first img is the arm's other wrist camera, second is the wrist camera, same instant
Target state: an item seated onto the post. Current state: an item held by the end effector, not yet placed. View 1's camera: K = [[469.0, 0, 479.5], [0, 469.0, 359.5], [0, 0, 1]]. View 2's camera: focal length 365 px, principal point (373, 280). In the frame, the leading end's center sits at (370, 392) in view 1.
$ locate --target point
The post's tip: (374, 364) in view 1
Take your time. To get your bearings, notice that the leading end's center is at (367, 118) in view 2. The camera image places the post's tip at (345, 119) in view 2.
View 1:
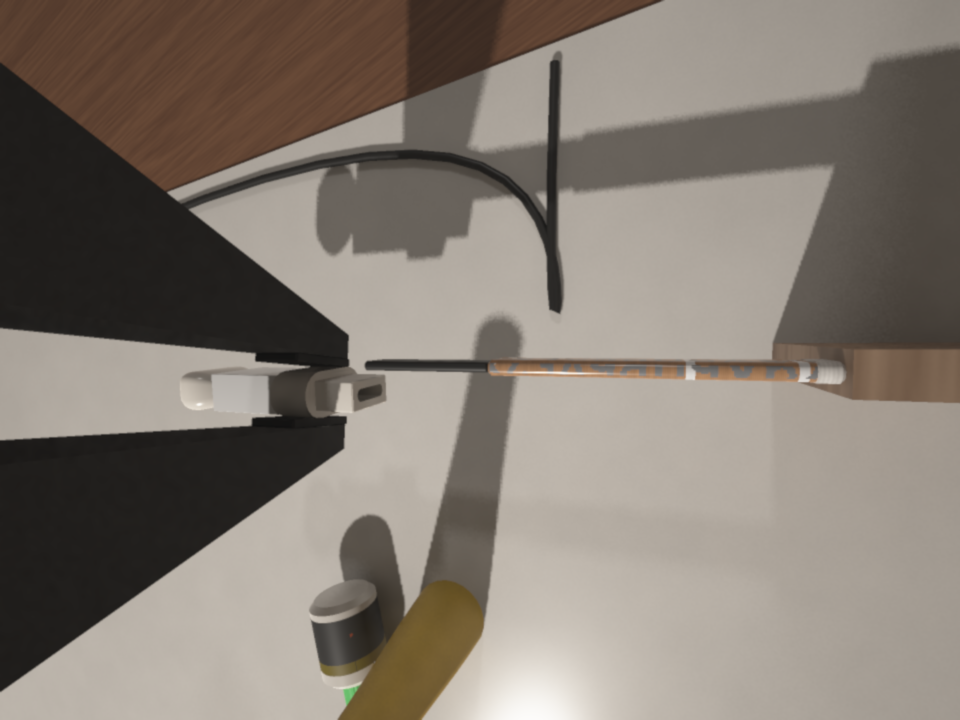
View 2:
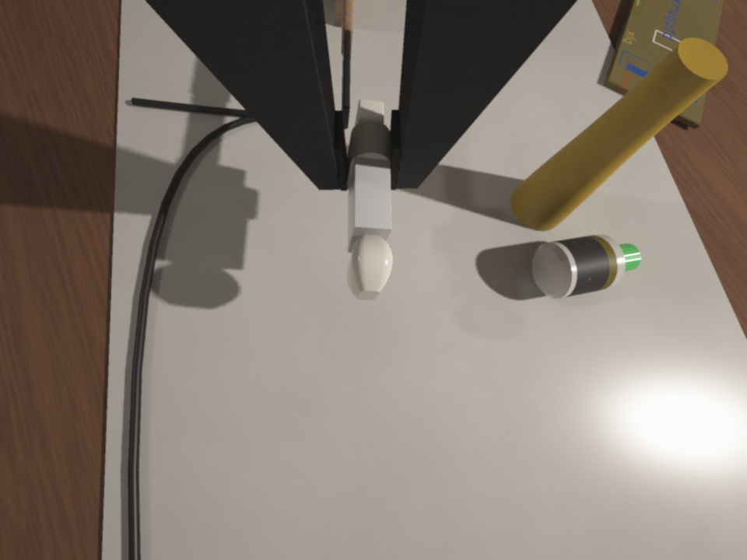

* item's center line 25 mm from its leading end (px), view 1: (291, 389)
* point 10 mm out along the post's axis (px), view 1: (341, 363)
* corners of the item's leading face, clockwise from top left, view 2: (359, 98), (384, 101), (375, 136), (353, 133)
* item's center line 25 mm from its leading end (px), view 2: (367, 186)
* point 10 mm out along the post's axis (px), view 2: (344, 145)
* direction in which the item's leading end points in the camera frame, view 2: [-0.01, -0.95, 0.30]
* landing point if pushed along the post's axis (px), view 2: (367, 117)
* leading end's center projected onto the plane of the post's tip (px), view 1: (371, 392)
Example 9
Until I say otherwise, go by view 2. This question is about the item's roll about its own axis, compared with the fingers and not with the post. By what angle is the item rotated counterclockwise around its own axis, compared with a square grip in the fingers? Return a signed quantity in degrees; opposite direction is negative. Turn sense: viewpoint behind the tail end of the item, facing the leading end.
-9.5
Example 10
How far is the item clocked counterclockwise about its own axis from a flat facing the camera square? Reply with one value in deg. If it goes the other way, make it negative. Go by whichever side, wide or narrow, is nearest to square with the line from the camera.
-8.9
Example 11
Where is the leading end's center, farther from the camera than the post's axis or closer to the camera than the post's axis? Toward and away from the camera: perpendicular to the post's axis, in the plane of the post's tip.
closer
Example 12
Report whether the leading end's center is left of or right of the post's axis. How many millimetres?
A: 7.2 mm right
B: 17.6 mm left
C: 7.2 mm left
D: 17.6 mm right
A
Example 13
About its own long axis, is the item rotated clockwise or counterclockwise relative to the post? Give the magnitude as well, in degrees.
2.0° clockwise
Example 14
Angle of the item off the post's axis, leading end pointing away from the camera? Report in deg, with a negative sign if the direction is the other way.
0.0
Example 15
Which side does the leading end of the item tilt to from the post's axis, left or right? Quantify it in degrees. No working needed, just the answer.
0.0°
